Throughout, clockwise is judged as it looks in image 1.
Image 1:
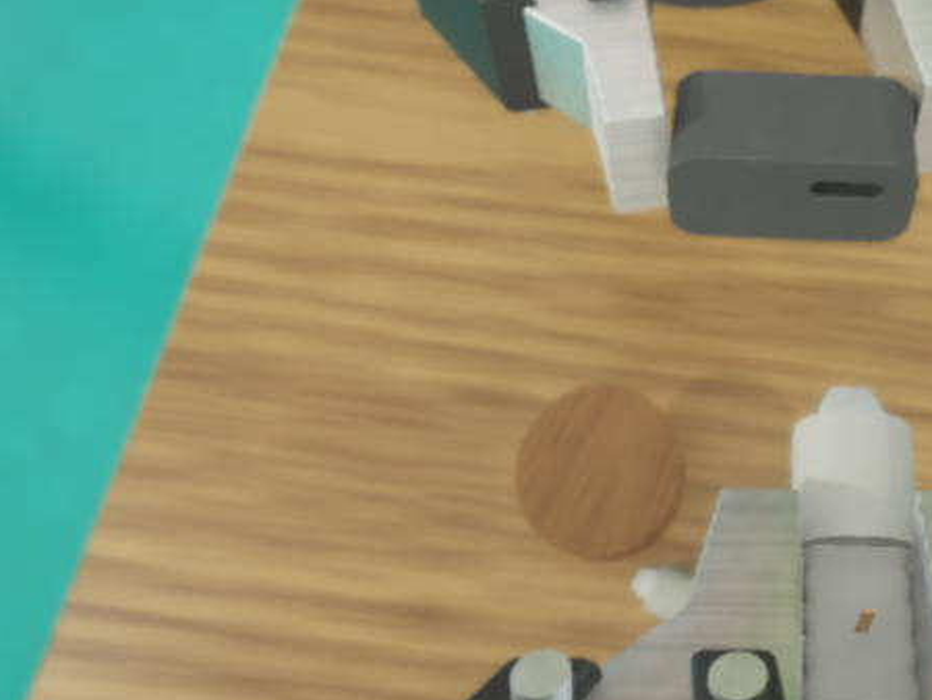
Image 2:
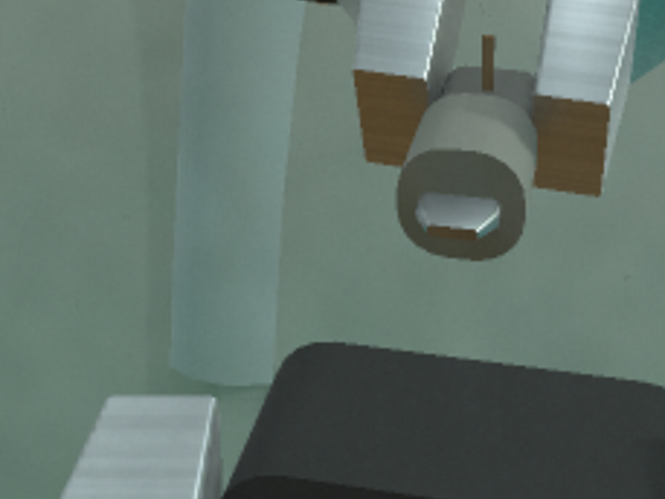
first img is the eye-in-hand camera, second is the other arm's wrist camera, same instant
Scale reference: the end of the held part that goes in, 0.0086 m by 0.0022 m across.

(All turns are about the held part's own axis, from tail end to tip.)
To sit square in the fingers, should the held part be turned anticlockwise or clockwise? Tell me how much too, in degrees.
3° anticlockwise
